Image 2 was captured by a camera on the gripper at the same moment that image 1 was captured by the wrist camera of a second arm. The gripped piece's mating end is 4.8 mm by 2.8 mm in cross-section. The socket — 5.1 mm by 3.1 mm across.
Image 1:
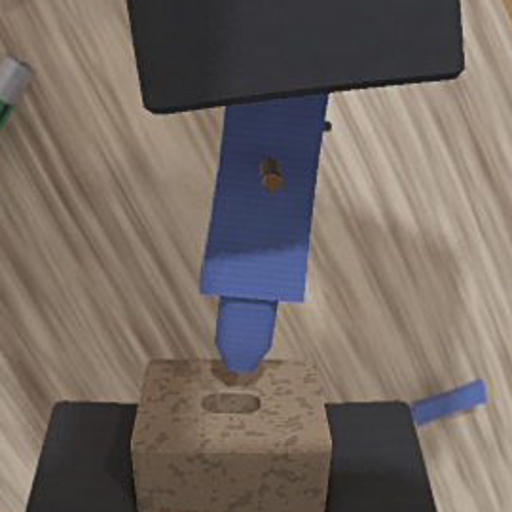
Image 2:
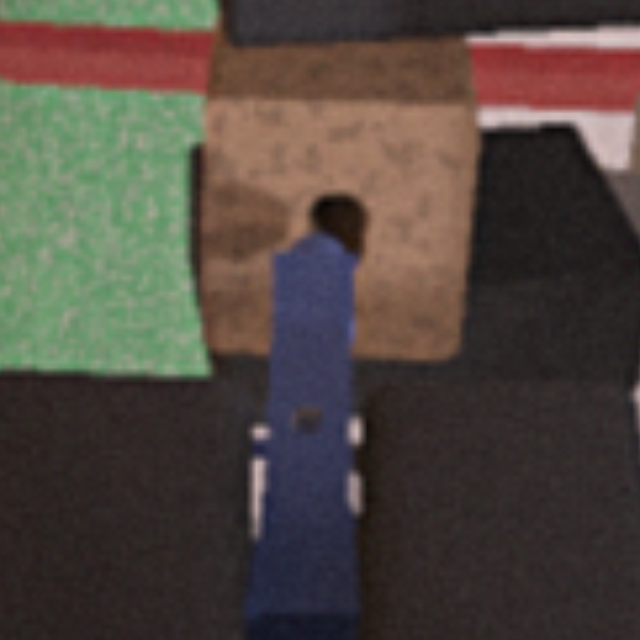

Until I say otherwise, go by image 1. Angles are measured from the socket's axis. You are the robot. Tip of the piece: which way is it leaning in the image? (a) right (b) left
b
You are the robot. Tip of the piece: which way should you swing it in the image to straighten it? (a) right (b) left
a
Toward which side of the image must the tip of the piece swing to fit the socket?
Right
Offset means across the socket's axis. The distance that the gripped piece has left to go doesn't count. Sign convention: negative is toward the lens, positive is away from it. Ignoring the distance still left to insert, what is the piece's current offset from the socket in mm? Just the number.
1.1
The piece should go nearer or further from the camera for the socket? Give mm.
Nearer, 1.1 mm.
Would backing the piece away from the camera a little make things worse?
Yes
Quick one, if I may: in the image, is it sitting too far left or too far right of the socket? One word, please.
right
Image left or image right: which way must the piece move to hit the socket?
Image left
